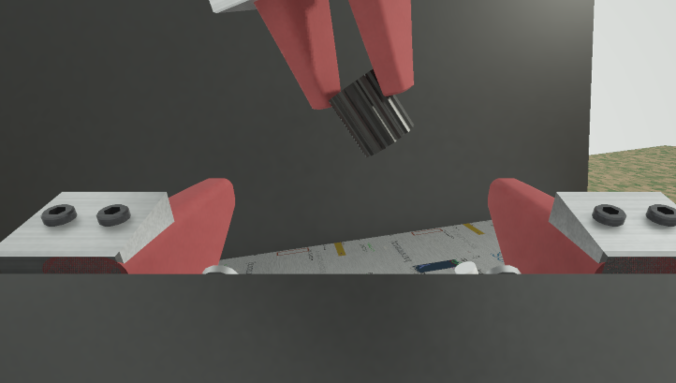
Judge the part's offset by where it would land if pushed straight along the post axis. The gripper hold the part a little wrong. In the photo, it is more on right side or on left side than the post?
Left side
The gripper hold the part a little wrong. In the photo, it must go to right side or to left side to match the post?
Right side
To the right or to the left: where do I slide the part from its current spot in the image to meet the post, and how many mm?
To the right, 7.4 mm
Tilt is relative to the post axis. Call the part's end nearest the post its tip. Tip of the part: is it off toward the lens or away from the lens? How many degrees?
Toward the lens, 5°
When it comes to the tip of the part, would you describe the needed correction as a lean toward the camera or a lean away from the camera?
Away
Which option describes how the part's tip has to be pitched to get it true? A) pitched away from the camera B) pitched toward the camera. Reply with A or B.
A
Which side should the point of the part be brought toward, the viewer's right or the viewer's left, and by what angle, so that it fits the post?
The viewer's left, 11°
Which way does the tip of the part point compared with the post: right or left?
Right
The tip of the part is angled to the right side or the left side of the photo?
It is angled to the right side.
